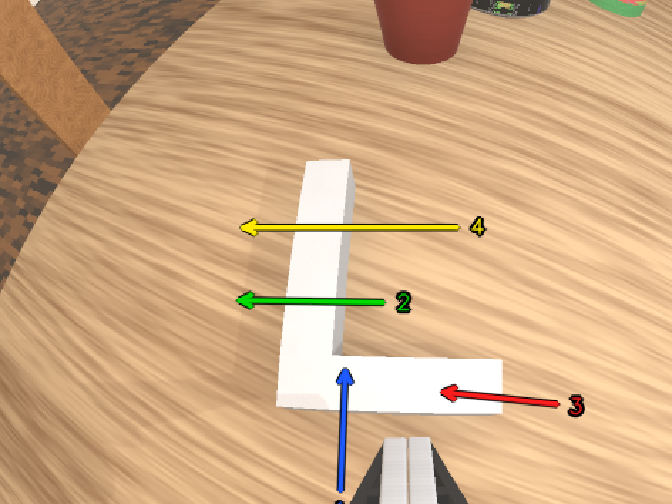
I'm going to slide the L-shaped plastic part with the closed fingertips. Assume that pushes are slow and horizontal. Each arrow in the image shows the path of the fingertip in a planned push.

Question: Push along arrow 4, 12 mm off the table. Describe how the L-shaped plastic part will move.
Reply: It slides, and turns counterclockwise by about 45° (seen from above).
